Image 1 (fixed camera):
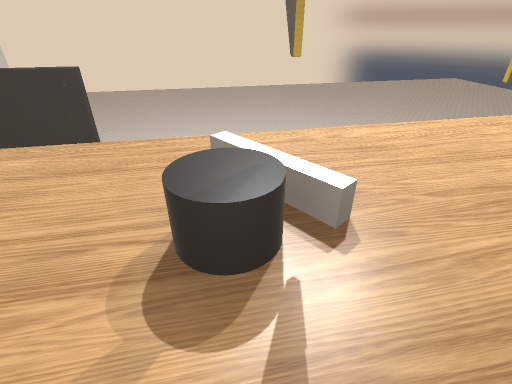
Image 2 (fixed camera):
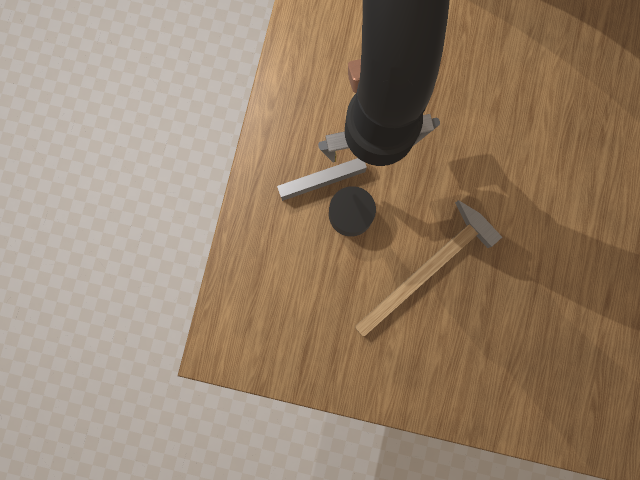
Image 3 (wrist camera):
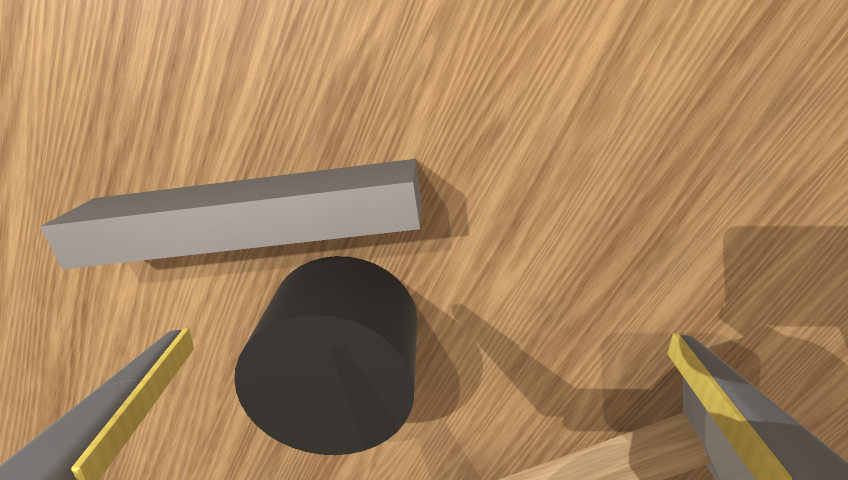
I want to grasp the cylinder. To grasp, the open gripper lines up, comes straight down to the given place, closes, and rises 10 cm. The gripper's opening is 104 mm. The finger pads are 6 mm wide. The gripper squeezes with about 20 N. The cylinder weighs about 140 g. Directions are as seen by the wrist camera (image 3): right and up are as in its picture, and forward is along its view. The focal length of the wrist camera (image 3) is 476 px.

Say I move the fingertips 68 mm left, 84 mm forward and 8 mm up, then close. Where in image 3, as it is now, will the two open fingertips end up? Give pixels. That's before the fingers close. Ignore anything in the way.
(122, 273) and (385, 276)

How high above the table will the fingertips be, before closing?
19 mm

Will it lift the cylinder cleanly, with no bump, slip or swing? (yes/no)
no

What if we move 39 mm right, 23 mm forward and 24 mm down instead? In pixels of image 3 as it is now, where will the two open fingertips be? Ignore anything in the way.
(379, 409) and (771, 414)

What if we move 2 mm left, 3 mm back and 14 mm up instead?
(175, 273) and (665, 277)

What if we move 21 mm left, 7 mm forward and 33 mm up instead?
(118, 190) and (564, 193)

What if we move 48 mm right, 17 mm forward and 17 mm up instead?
(413, 258) and (825, 262)

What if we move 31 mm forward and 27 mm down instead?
(245, 409) and (612, 413)

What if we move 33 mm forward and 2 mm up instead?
(247, 309) and (609, 313)

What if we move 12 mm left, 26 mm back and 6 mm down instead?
(45, 404) and (677, 412)
